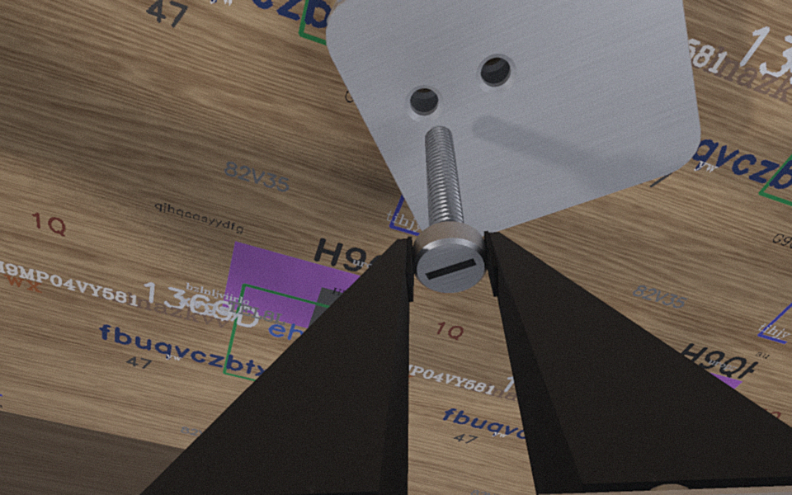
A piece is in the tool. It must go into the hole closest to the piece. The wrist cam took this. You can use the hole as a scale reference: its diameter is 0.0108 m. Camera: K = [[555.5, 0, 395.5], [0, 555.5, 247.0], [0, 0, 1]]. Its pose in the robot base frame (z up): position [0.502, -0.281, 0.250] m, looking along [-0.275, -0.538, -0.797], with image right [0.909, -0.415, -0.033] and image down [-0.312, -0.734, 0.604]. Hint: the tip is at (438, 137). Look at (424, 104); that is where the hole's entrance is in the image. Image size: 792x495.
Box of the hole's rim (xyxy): [409, 90, 438, 117]
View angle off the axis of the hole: 23 degrees
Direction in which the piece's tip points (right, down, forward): [0.01, -0.65, 0.76]

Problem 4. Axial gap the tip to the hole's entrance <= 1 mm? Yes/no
No
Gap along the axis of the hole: 20.1 mm
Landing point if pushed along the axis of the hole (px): (437, 113)

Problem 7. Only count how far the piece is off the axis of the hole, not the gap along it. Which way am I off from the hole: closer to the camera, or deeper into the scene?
Deeper into the scene.

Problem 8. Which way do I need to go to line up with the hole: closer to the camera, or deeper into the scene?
Closer to the camera.

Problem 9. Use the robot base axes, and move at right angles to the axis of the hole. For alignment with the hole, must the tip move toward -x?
Yes

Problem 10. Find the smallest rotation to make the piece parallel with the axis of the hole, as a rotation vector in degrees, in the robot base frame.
[-4, 0, 0]

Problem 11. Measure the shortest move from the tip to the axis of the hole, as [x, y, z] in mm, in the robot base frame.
[-3.1, 5.2, 0.0]

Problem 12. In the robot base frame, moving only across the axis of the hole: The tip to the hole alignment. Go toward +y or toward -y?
+y

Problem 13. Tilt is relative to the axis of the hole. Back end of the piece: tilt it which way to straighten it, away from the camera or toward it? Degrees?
Toward the camera, 4°

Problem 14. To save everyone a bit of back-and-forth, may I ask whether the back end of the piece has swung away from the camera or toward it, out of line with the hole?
Away
